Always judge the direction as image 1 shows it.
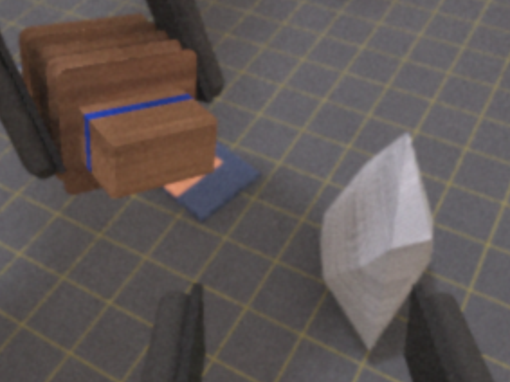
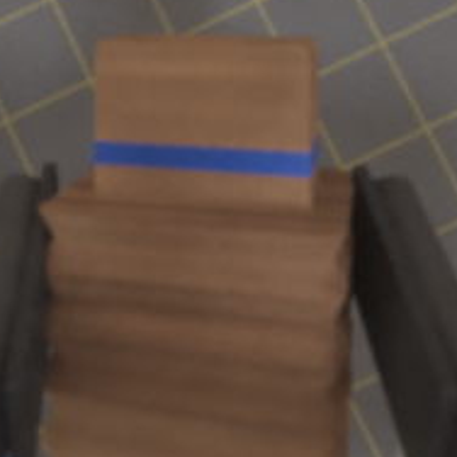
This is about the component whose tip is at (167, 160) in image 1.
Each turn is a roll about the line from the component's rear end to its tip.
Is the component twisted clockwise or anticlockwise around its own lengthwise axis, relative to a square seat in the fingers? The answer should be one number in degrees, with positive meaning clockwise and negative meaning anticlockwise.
15
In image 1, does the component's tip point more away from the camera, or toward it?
toward
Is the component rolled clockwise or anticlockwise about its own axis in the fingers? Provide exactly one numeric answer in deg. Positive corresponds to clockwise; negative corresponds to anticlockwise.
15
